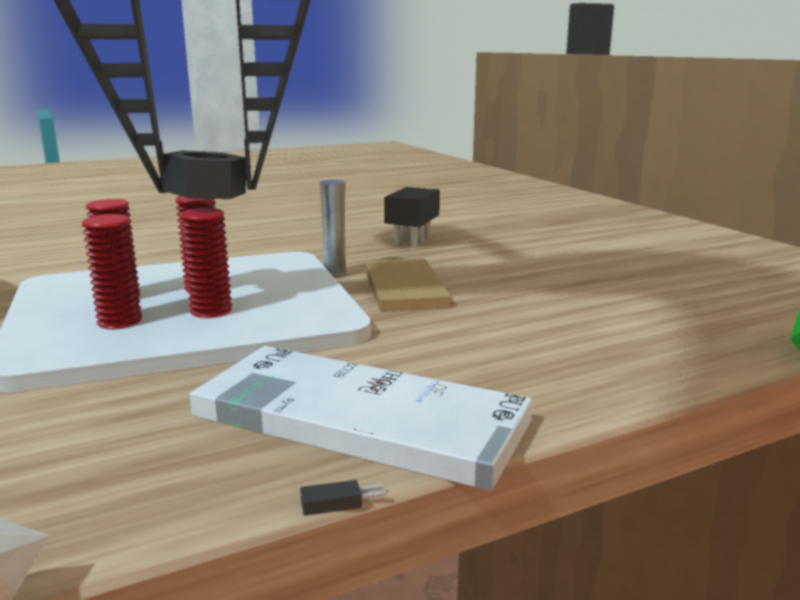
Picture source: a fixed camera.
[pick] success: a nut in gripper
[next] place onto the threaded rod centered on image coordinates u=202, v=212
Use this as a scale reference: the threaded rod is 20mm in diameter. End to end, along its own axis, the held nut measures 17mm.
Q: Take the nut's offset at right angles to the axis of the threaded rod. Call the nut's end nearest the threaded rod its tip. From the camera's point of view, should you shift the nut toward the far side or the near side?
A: The near side

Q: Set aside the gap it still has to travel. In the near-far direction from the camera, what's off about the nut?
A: It's too far from the camera.

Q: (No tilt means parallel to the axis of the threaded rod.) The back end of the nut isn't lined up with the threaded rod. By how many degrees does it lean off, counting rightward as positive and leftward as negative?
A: +5.4°

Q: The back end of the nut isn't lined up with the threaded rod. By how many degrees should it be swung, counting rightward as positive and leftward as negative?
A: -5.4°

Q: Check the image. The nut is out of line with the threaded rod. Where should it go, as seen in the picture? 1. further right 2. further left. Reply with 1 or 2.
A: 2
